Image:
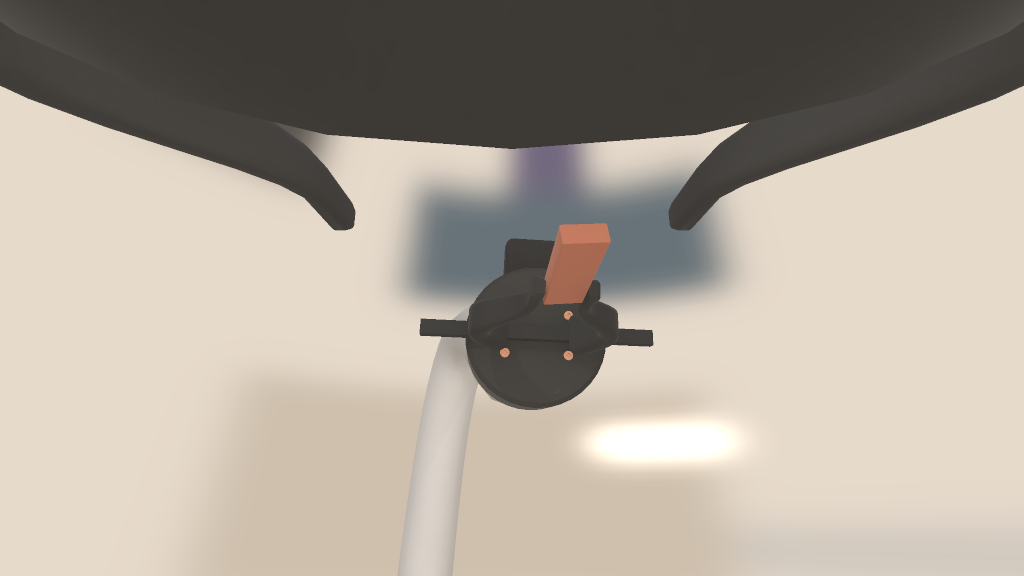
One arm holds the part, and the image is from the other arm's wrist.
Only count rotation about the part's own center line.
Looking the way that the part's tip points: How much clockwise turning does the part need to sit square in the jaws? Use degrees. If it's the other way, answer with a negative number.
-7
